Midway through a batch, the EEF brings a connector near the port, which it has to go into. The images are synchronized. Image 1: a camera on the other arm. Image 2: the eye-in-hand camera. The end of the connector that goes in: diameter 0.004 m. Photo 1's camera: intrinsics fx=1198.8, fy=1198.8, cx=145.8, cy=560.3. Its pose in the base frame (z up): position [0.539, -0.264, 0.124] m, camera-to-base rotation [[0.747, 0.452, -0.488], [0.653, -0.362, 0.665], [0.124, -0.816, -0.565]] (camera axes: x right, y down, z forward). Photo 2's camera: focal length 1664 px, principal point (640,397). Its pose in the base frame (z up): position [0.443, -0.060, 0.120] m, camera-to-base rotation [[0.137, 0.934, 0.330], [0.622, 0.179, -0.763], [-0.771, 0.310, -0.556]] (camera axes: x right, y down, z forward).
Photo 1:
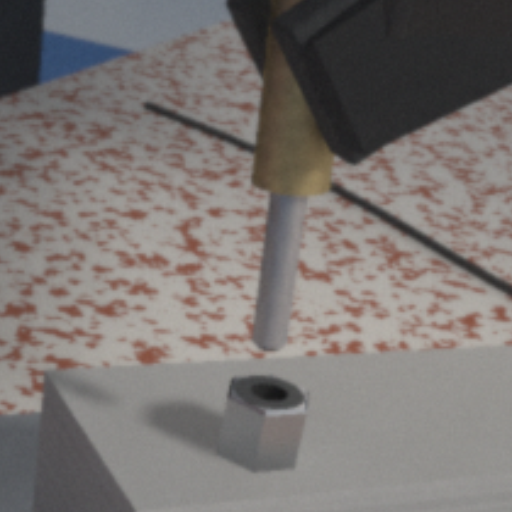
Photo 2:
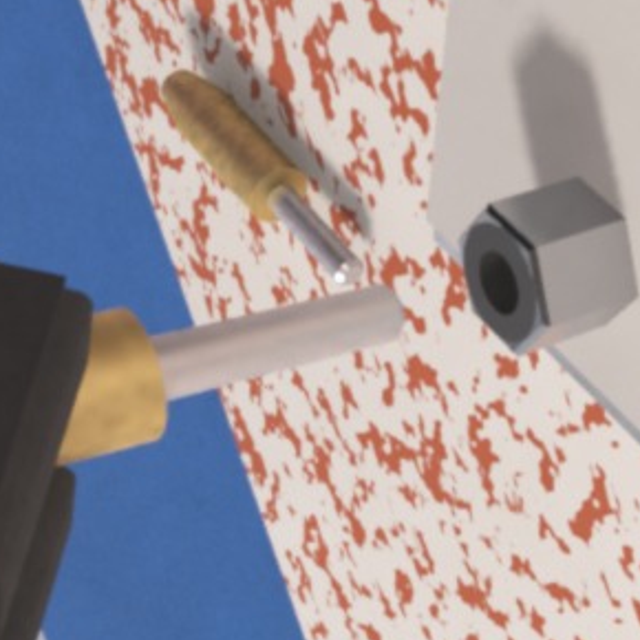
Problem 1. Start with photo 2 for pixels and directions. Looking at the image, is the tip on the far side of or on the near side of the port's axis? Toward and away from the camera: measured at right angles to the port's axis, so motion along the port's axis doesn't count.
far side

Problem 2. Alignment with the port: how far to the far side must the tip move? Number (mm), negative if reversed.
-3
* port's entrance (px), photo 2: (499,282)
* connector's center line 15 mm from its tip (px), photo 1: (286,213)
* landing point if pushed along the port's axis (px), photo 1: (257,400)
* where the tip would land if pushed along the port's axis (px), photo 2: (477,283)
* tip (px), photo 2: (393,310)
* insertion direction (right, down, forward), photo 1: [-0.12, 0.82, 0.57]
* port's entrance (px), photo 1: (269,392)
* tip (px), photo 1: (268,346)
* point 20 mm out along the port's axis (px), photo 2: (230,371)

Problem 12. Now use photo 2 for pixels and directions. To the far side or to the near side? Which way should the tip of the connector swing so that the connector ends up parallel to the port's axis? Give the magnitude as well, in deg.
1° to the near side
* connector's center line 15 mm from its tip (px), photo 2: (183,362)
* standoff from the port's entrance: 7 mm
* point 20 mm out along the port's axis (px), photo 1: (302,227)

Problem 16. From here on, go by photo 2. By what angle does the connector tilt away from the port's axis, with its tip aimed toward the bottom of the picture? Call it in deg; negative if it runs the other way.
4
